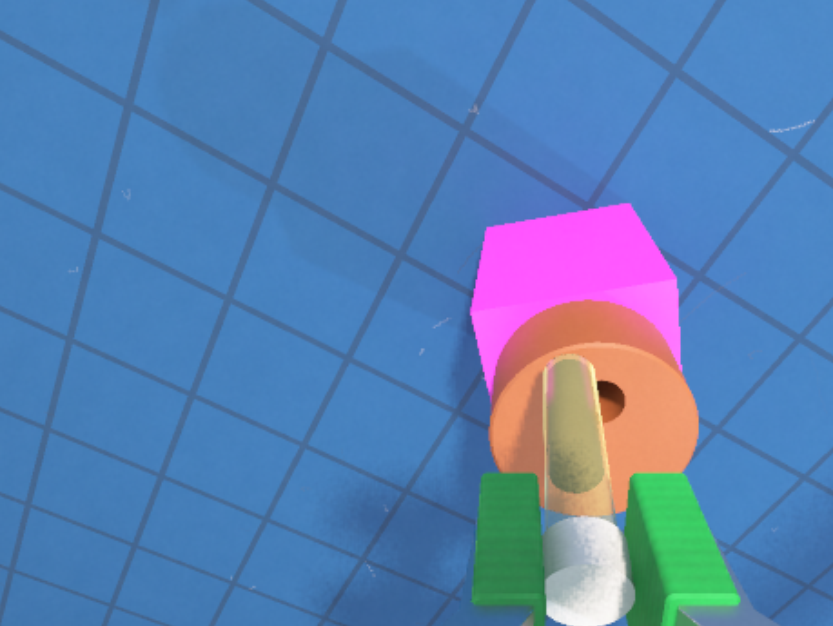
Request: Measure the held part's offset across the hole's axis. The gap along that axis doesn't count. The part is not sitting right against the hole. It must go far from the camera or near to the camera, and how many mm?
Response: Far from the camera, by 14.8 mm.
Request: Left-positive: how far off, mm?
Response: 6.5 mm
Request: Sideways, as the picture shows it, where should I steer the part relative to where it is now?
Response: Further right
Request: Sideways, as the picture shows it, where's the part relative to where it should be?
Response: Too far left
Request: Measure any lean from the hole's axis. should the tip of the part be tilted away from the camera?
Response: yes
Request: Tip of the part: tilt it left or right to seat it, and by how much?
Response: Left by 2°
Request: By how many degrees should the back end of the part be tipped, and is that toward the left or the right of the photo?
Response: 2°, toward the right.
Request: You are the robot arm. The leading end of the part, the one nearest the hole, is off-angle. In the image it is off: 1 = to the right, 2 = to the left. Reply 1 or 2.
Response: 1
